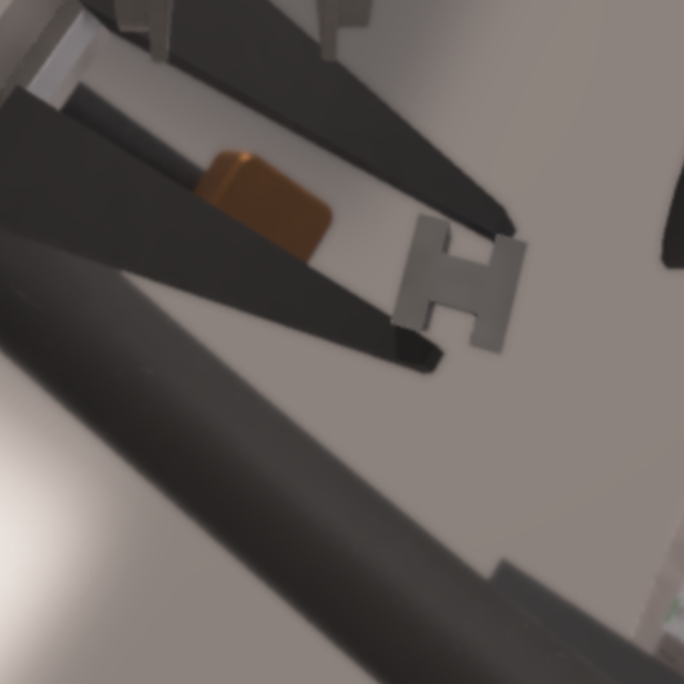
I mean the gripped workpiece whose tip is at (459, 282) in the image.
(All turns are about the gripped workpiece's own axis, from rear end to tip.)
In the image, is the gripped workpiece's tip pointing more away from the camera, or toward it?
Toward
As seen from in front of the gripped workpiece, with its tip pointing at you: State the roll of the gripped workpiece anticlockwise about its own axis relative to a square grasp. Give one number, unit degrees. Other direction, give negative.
16
